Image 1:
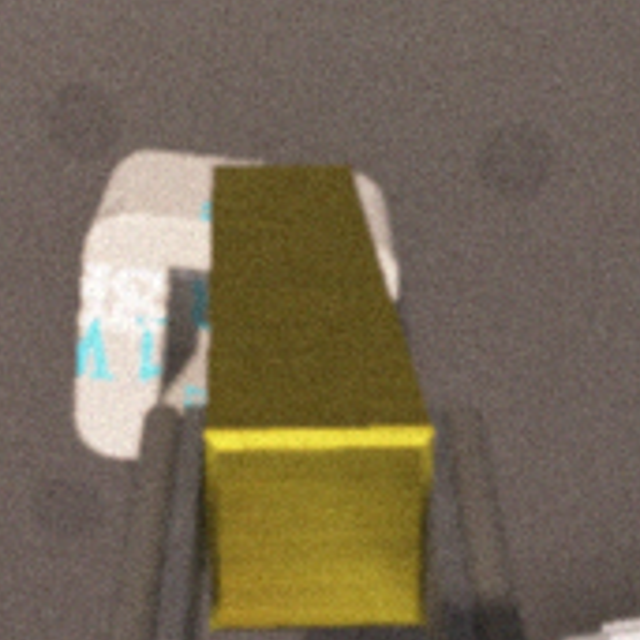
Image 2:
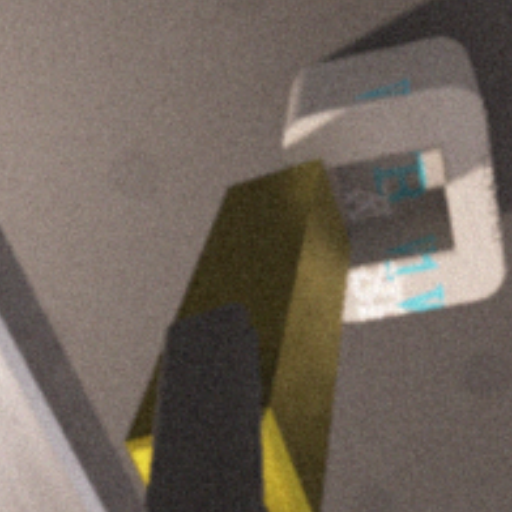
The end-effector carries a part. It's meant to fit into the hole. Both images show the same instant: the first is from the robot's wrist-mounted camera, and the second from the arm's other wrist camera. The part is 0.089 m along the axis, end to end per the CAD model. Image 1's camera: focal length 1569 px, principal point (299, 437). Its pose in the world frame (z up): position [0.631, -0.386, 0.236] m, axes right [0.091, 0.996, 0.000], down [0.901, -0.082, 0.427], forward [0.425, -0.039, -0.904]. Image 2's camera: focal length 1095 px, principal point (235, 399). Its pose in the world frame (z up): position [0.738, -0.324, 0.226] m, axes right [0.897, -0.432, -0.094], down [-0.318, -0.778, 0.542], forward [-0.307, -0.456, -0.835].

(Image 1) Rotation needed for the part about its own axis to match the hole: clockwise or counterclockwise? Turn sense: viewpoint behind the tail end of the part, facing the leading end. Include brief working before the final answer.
Across its leading end, its midline runs from (220, 230) to (342, 229)
Matched to the hole, that would run from (220, 224) to (341, 235)
So it's rolled about 6° counterclockwise
Final answer: Clockwise
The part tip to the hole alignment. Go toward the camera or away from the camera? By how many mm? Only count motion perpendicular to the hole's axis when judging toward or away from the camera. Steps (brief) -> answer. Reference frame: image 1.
Image 1: leading end at (281, 230), hole at (237, 348)
Image 2: leading end at (290, 214), hole at (392, 211)
Let g be the gap along the axis, d the offset away from image 1's camera, and s the offset to the right in image 1
s ≈ 4.8 mm
In image 1 it looks -16.2 mm out along the axis: 0.38 g + 0.93 d - 0.03 s = -16.2
In image 2 it looks -1.1 mm out along the axis: 0.39 g - 0.13 d - 0.91 s = -1.1
Solving: g = 2.3 mm, d = -18.2 mm
Final answer: Away, 18.2 mm
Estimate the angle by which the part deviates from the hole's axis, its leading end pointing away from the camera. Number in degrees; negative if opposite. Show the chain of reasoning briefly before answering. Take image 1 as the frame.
Leading end at (281, 230)
50 mm back along its center line: (297, 364)
If it were straight, that would be at (276, 376)
The difference has a component of 13.5 px toward the camera
At about 8.84 px/mm, that's 13.5 / 8.84 = 1.5 mm
Its tail end leans asin(1.5 / 50) = 2° that way, so its leading end points away from the camera
Final answer: 2
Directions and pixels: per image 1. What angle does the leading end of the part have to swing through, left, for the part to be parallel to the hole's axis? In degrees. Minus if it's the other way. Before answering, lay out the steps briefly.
Leading end at (281, 230)
50 mm back along its center line: (297, 364)
If it were straight, that would be at (276, 376)
The difference has a component of 20.9 px right
At about 9.58 px/mm, that's 20.9 / 9.58 = 2.2 mm
Its tail end leans asin(2.2 / 50) = 3° that way, so its leading end points left
Final answer: -3
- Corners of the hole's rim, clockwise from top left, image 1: (167, 269), (321, 285), (303, 423), (156, 408)
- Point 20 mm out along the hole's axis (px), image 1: (231, 406)
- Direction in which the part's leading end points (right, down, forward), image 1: [-0.05, -0.40, 0.91]
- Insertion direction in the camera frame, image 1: [0.00, -0.43, 0.90]
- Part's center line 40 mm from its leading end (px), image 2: (267, 308)
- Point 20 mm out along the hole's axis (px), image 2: (395, 257)
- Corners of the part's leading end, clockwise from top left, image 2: (235, 187), (318, 161), (345, 241), (264, 264)
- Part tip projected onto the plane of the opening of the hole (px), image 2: (291, 209)
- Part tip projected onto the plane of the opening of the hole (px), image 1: (281, 224)
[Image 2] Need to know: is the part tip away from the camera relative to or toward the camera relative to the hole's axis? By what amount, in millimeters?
0.0 mm
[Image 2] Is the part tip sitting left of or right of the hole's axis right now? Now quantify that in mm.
Left, 18.9 mm
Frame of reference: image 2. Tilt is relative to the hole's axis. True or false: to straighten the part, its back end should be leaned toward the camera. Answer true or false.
false
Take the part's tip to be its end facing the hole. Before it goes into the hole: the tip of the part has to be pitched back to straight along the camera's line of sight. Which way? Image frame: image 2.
Toward the lens
